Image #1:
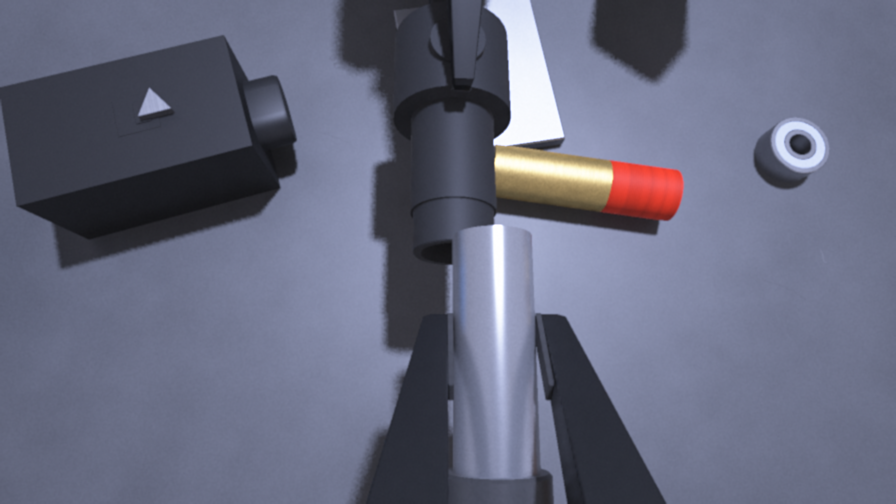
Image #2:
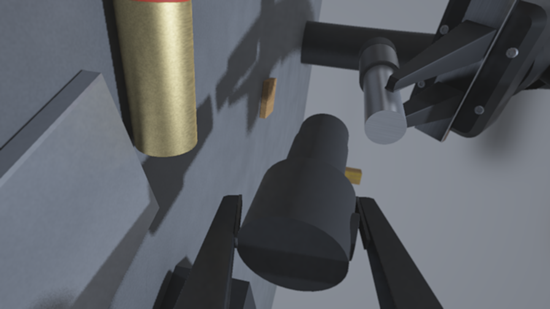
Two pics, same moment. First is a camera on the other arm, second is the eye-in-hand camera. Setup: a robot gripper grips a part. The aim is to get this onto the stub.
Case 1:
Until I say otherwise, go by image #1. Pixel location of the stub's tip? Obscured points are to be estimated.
(491, 237)

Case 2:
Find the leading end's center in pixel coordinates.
(453, 253)

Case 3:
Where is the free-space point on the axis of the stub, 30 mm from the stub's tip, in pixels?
(489, 105)

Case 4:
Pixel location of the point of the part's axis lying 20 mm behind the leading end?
(453, 180)

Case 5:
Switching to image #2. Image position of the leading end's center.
(323, 134)

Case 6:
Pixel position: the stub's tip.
(385, 128)

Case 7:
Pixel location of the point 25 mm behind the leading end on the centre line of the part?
(313, 171)

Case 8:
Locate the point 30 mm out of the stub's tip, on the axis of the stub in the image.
(390, 175)

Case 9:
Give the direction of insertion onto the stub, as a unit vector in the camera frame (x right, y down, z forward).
[0.20, -0.61, 0.77]

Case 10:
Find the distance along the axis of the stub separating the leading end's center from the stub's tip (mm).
2

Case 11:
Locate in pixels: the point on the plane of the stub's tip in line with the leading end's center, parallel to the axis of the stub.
(324, 131)

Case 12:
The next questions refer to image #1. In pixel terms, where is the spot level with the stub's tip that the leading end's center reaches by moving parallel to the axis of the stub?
(454, 262)

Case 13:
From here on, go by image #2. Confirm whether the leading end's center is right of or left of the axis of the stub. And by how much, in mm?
24 mm left

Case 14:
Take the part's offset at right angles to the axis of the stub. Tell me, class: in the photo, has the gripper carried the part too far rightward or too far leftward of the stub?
It has carried it too far leftward.

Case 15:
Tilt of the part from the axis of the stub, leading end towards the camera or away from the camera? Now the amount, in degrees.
1 deg away

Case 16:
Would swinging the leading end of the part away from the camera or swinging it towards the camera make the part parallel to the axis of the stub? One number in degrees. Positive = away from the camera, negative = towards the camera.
-1

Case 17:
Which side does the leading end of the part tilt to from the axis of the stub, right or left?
right

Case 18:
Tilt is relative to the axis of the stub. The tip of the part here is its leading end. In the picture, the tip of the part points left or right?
right

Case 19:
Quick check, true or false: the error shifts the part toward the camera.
False

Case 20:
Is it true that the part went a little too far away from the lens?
Yes

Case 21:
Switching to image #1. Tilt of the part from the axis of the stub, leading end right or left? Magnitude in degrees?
1 deg right

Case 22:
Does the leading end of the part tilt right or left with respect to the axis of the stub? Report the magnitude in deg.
1 deg right
